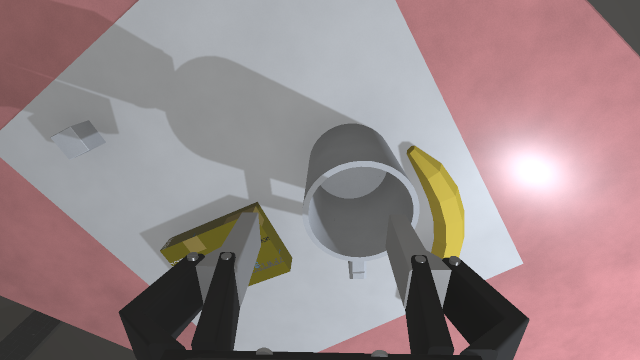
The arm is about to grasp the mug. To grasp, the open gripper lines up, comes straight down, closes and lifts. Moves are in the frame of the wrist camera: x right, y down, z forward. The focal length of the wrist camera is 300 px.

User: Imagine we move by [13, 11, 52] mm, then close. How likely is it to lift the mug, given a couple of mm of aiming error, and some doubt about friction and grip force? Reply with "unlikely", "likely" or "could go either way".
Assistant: likely
